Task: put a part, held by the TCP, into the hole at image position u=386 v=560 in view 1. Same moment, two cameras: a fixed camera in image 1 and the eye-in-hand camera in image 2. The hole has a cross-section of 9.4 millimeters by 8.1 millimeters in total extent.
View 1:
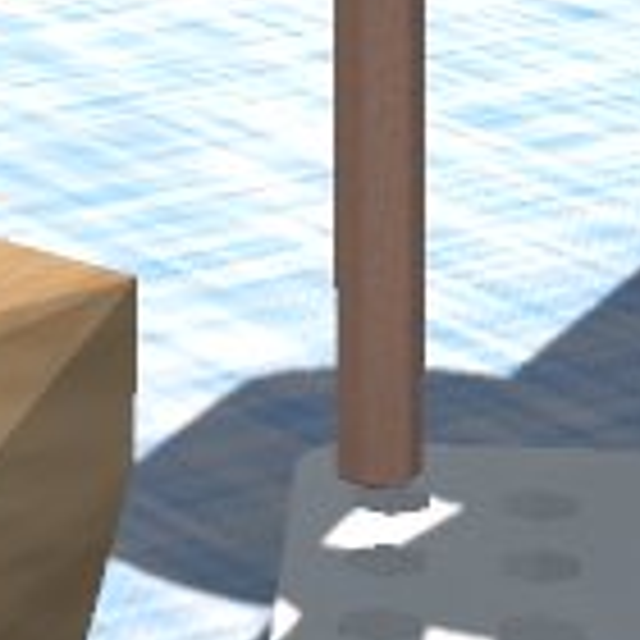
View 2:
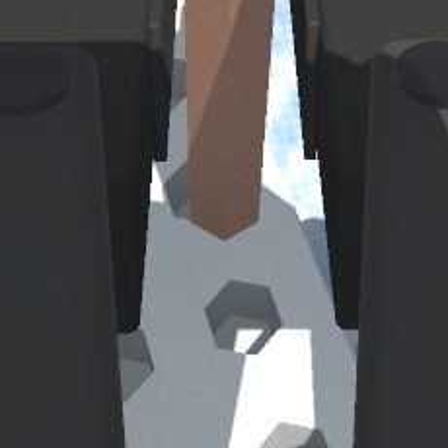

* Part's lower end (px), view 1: [379, 477]
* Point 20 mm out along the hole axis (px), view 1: [387, 377]
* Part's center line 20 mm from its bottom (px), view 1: [379, 285]
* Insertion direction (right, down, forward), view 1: [0.04, 0.96, 0.28]
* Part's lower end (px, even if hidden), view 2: [224, 205]
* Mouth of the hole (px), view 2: [243, 316]
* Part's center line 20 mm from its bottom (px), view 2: [226, 121]
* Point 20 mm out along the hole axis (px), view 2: [242, 240]
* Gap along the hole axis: 12.3 mm
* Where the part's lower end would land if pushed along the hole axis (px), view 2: [225, 252]
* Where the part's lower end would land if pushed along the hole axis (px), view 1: [378, 590]
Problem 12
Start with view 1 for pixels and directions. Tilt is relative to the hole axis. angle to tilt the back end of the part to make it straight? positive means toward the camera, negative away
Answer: +3°
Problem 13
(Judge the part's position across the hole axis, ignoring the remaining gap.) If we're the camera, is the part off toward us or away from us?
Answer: toward us
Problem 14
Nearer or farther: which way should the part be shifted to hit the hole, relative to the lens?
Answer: Farther
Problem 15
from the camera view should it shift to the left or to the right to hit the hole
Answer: to the right
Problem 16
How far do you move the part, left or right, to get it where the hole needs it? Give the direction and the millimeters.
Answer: 0.7 mm right
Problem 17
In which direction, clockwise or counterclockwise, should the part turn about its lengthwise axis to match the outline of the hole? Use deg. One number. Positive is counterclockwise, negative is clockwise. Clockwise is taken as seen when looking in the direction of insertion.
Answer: 18
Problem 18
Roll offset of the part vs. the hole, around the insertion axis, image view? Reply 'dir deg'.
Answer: cw 18
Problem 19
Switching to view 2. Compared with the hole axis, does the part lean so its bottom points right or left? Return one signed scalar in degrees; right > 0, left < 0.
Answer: -1
